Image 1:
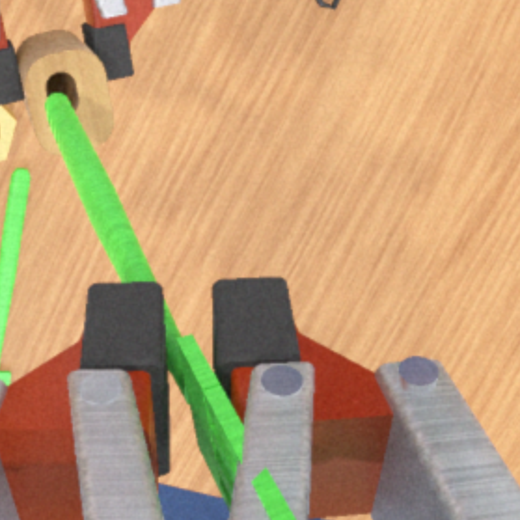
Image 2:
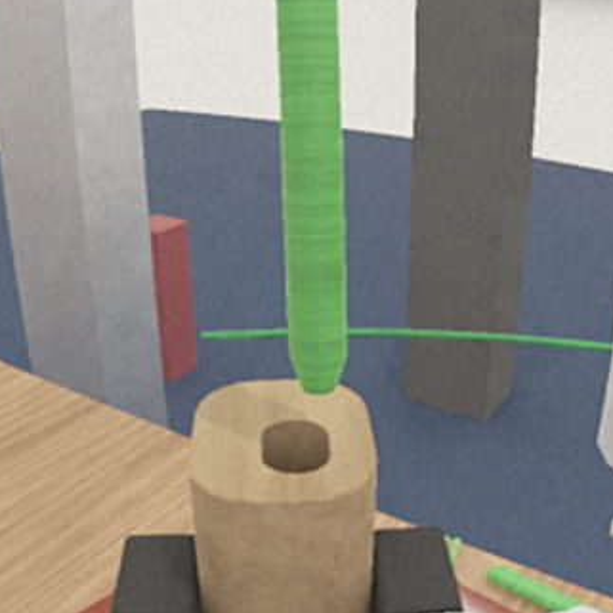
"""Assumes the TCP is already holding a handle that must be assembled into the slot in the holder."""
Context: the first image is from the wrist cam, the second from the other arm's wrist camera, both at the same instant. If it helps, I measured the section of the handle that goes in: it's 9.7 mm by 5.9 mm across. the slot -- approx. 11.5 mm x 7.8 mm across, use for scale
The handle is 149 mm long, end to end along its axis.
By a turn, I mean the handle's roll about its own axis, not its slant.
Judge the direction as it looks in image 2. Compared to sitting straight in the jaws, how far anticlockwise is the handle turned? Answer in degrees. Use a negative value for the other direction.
7
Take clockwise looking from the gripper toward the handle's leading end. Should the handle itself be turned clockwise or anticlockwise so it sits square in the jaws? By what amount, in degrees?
7 degrees clockwise
